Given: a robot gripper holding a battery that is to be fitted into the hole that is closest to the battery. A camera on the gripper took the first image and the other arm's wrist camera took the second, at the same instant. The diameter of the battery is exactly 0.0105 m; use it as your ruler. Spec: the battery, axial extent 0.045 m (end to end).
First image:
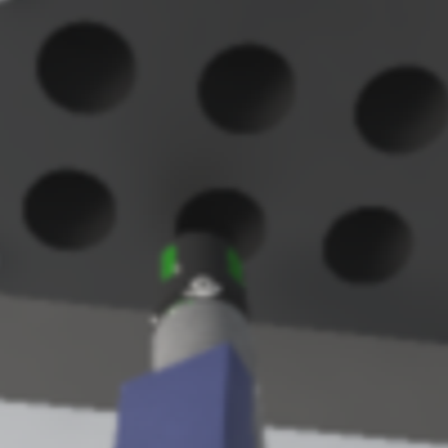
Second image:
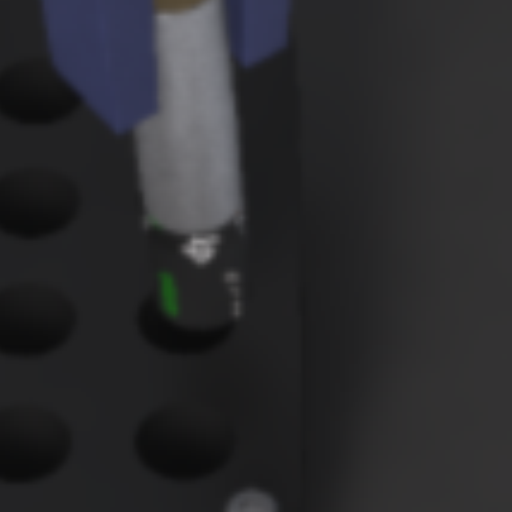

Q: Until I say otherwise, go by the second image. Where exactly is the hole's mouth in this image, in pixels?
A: (186, 317)
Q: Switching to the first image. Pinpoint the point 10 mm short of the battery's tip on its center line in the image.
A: (201, 317)
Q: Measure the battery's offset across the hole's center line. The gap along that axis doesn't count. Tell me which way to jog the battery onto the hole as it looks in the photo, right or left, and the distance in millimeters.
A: Right, 3 millimeters
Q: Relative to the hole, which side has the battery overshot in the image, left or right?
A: Left
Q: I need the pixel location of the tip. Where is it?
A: (197, 270)
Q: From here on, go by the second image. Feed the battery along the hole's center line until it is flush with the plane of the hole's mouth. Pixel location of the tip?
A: (206, 335)
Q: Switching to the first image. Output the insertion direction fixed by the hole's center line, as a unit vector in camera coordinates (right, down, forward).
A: [-0.05, -0.60, 0.80]
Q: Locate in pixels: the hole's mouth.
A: (220, 228)
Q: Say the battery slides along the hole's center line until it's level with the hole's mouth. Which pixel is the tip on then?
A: (195, 242)
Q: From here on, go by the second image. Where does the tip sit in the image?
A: (203, 295)
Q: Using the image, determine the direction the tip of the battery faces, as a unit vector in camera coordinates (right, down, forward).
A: [0.01, 0.49, 0.87]
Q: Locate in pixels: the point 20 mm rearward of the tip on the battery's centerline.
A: (189, 160)
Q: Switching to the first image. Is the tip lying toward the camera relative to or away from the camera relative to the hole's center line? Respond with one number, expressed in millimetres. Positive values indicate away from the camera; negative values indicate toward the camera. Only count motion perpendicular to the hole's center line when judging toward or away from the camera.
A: 2
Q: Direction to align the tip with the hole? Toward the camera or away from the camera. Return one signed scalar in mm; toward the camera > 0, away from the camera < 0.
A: 2
